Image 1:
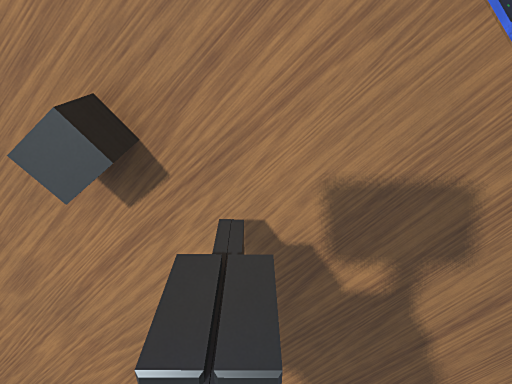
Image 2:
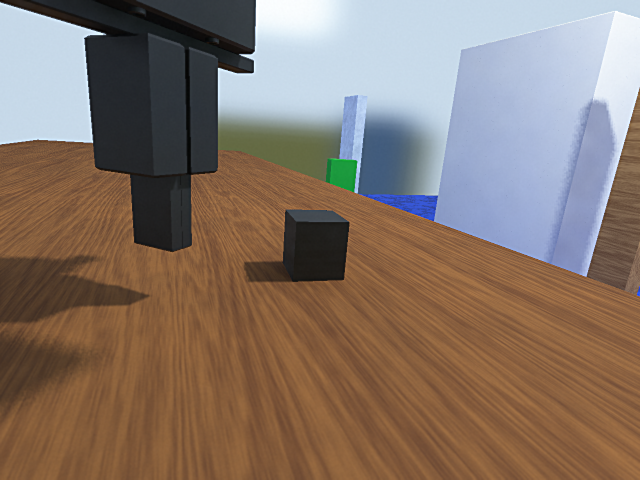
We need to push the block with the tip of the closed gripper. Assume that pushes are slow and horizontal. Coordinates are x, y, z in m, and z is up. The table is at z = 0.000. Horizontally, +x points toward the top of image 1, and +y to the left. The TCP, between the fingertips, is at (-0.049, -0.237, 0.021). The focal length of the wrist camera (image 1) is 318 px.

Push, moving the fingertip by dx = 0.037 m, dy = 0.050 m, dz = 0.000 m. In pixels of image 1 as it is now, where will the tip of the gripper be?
(101, 158)

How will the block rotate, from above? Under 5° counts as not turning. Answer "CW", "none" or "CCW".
CCW
